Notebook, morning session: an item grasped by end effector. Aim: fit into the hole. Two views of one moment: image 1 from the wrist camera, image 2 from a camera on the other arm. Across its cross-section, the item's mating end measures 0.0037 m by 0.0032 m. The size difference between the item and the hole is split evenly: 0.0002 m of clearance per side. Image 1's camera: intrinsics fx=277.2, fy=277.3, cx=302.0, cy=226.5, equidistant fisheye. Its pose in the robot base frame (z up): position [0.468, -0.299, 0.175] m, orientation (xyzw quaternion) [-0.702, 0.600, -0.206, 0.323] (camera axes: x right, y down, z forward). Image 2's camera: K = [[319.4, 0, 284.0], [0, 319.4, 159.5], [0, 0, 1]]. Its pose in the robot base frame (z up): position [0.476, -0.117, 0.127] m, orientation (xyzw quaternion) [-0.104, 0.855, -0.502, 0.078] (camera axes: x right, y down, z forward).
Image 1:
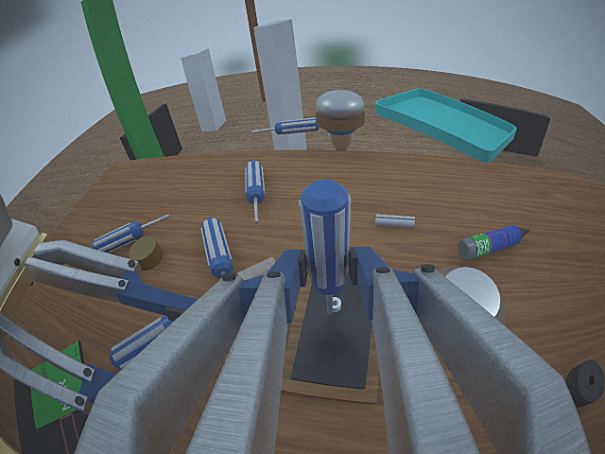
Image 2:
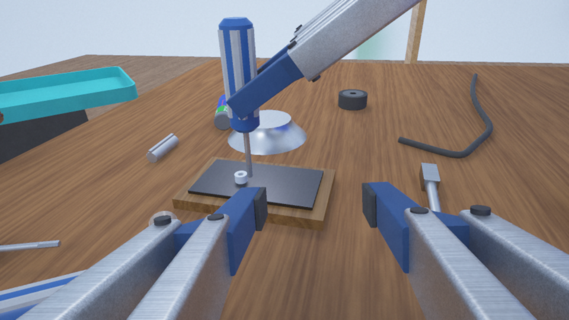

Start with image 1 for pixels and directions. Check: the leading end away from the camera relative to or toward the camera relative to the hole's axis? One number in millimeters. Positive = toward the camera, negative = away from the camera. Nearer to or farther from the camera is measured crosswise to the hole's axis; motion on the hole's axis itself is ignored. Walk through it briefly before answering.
Image 1: leading end at (330, 312), hole at (334, 302)
Image 2: leading end at (250, 176), hole at (240, 173)
Let g be the gap along the axis, d the offset away from image 1's camera, and s the offset to the right in image 1
s ≈ -3.1 mm
In image 1 it looks -6.2 mm out along the axis: 0.48 g + 0.87 d + 0.02 s = -6.2
In image 2 it looks -2.4 mm out along the axis: 0.86 g + 0.14 d + 0.49 s = -2.4
Solving: g = 0.1 mm, d = -7.1 mm
Final answer: +7.1
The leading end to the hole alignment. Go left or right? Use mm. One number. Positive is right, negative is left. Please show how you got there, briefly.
Leading end at (330, 312), hole at (334, 302)
Gap along the axis ≈ 0.2 mm
Pushed straight in, it lands at (330, 312)
Its miss has a component of 4.9 px left
Scale that way ≈ 1.57 px/mm
Offset = 4.9 / 1.57 = 3.1 mm
Final answer: +3.1
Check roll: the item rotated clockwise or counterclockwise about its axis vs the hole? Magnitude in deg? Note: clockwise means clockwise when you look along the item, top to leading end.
Unclear from this view: probably between 13° clockwise and 30° counterclockwise. A closer look or another angle would help.
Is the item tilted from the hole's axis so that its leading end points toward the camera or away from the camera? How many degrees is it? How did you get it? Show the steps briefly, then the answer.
If it were straight, the item would be seen about 27° from end-on
It's seen about 27° from end-on
Its top leans 27 - 27 = 0°
Final answer: 0°
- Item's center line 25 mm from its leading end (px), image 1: (329, 292)
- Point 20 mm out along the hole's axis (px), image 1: (334, 286)
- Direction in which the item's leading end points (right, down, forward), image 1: [0.10, 0.70, 0.71]
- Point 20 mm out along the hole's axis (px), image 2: (237, 147)
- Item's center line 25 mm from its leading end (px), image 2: (246, 142)
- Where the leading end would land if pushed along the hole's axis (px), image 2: (250, 176)
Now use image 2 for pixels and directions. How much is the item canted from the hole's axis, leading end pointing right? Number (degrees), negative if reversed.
0
